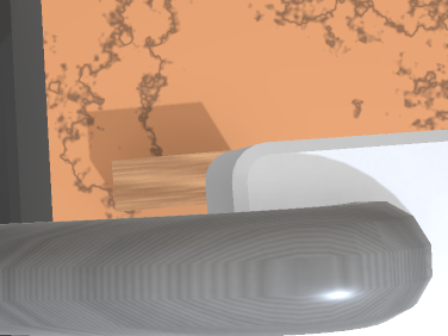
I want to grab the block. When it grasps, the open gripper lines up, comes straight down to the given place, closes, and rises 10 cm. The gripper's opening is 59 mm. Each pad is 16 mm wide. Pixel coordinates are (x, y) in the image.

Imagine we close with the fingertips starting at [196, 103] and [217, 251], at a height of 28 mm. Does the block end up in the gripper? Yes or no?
No
